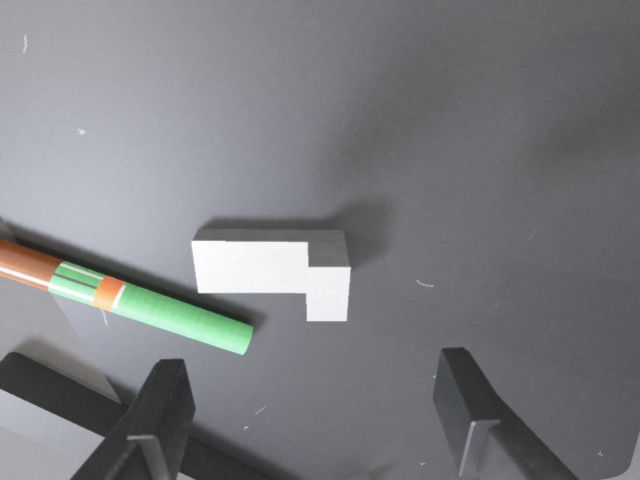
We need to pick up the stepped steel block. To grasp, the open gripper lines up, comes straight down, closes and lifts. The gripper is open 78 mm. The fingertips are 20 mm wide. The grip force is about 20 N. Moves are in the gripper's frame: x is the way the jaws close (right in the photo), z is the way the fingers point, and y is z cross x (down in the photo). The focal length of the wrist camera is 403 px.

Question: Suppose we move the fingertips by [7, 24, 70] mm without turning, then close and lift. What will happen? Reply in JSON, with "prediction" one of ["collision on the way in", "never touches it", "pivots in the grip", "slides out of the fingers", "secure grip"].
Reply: {"prediction": "secure grip"}

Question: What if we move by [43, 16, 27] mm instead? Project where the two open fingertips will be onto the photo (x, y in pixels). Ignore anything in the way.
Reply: [324, 353] and [517, 345]

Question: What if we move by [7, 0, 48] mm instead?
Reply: [234, 293] and [418, 286]
